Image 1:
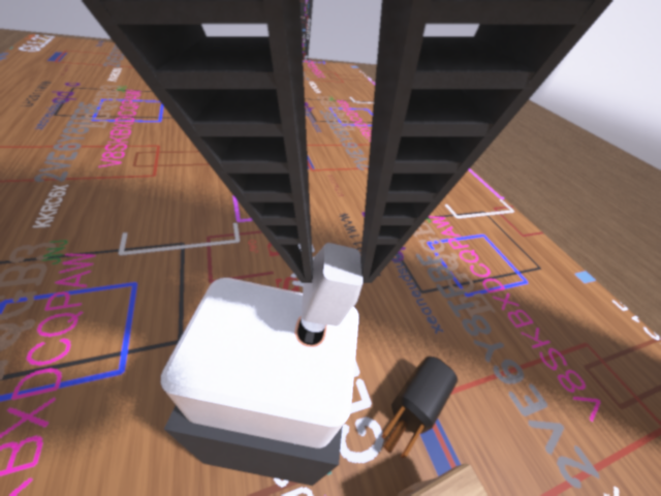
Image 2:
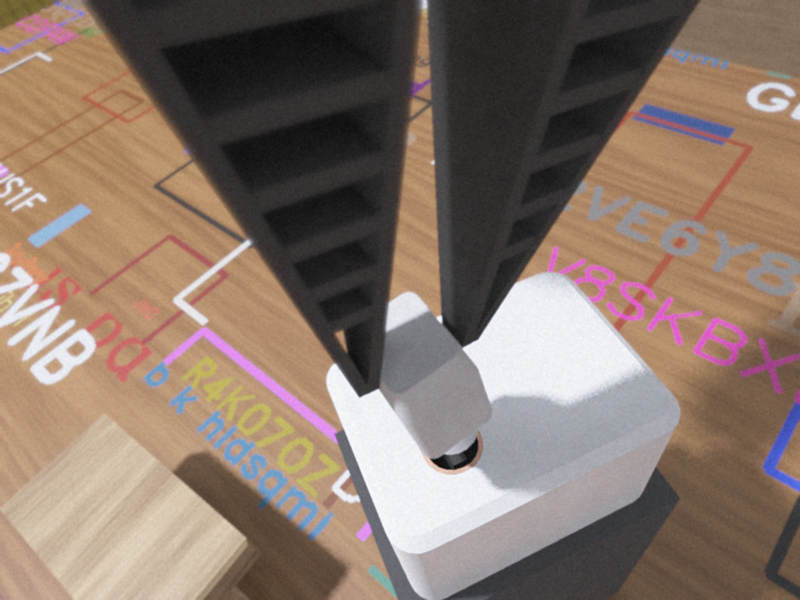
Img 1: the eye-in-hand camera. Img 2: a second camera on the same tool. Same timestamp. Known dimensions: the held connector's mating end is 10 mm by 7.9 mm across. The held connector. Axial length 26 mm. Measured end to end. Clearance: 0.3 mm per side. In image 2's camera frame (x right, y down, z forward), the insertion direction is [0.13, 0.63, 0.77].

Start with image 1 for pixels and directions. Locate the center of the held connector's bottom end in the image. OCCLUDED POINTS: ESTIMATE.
(314, 316)
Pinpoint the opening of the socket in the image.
(311, 329)
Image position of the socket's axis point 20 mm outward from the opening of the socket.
(319, 292)
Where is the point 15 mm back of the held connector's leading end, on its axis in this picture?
(329, 288)
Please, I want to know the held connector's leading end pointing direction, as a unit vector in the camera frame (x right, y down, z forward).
[-0.31, 0.66, 0.69]
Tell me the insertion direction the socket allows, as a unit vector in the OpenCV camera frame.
[-0.16, 0.68, 0.71]
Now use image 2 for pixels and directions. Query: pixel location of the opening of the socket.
(448, 438)
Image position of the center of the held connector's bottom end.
(447, 423)
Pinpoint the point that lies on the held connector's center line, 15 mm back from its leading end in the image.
(424, 380)
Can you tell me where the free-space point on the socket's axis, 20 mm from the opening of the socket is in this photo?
(438, 372)
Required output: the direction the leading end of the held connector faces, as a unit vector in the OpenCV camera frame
[0.27, 0.55, 0.79]
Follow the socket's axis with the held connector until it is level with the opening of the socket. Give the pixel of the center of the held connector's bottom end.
(450, 442)
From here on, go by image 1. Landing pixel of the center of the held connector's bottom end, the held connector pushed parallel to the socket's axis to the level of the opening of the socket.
(311, 327)
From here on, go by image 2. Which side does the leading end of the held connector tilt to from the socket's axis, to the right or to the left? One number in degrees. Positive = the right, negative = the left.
8.1
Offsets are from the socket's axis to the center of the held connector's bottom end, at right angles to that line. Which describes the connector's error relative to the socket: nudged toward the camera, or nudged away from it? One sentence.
It's nudged toward the camera.
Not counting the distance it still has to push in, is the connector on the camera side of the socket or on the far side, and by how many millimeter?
On the camera side, 0.7 mm.
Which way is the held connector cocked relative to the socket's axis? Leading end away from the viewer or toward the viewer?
away
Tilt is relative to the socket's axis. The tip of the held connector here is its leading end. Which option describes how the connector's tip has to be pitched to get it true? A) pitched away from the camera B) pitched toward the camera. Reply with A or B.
B
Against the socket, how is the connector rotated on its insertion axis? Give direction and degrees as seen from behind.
Anticlockwise 8.2°
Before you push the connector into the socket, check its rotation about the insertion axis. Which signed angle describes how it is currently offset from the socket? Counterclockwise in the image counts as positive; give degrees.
+8.2°
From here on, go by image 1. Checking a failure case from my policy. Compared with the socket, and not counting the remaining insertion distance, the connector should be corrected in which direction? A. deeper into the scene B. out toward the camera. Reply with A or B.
B
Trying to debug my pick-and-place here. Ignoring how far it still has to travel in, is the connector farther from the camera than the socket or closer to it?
Farther
